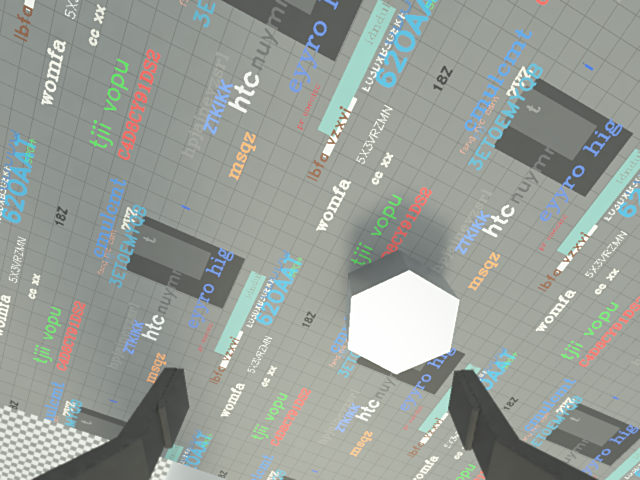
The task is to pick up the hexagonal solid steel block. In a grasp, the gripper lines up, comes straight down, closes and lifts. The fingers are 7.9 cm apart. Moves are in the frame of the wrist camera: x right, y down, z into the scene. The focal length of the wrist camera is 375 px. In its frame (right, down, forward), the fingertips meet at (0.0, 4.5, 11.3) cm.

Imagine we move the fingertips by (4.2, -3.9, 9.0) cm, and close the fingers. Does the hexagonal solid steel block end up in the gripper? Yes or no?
No

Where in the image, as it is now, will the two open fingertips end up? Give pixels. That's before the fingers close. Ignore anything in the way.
(324, 250) and (470, 251)
